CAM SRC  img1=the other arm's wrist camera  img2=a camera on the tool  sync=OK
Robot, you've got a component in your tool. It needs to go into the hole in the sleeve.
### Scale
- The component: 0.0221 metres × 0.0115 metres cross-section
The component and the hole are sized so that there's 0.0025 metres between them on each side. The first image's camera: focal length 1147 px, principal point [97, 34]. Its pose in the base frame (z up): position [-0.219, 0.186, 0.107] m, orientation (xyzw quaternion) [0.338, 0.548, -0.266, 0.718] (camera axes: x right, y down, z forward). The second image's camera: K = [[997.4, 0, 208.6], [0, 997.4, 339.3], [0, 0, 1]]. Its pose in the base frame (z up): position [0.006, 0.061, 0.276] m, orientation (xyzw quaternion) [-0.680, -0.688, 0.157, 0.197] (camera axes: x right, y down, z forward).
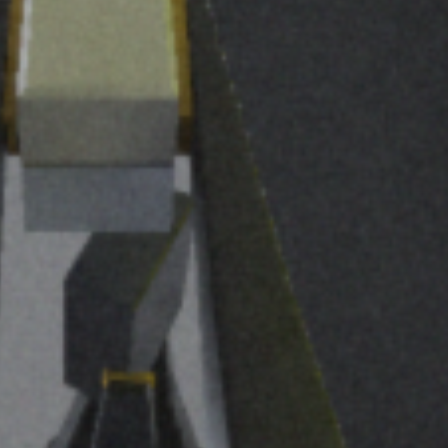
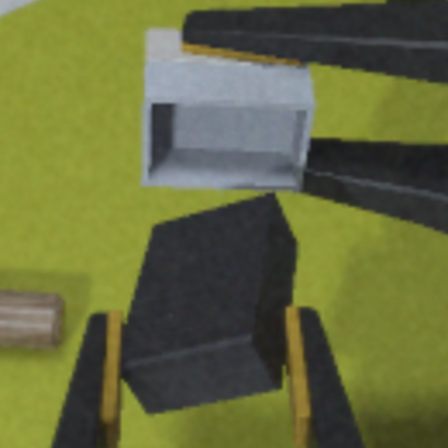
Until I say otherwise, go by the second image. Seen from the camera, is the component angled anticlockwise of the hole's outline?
Yes
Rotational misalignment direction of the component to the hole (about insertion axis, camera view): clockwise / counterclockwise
counterclockwise
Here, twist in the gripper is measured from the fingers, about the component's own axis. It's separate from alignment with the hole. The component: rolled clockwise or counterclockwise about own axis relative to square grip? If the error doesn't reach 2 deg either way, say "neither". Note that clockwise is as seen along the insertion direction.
Counterclockwise
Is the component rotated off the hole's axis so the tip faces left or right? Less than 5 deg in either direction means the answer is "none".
Right
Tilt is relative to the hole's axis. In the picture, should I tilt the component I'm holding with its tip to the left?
Yes
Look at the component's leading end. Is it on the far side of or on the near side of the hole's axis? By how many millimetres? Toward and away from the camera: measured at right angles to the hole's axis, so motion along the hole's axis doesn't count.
Far side, 5.1 mm
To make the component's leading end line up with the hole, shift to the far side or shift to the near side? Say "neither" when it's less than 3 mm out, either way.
Near side
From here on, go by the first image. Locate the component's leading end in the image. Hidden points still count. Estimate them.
[132, 235]
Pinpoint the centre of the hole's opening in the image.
[97, 150]
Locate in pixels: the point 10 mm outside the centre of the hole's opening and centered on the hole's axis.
[97, 200]
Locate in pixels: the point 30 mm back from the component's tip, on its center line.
[125, 333]
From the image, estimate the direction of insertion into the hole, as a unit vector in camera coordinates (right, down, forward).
[0.00, -0.78, -0.63]
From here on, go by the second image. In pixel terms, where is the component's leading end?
[226, 232]
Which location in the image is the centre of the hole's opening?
[225, 146]
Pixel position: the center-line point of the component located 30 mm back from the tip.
[201, 357]
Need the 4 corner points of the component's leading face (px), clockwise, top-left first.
[158, 224], [272, 192], [294, 241], [183, 269]
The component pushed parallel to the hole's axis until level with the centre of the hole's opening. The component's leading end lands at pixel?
[223, 170]
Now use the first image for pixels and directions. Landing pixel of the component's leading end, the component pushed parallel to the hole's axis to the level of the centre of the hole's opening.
[135, 150]
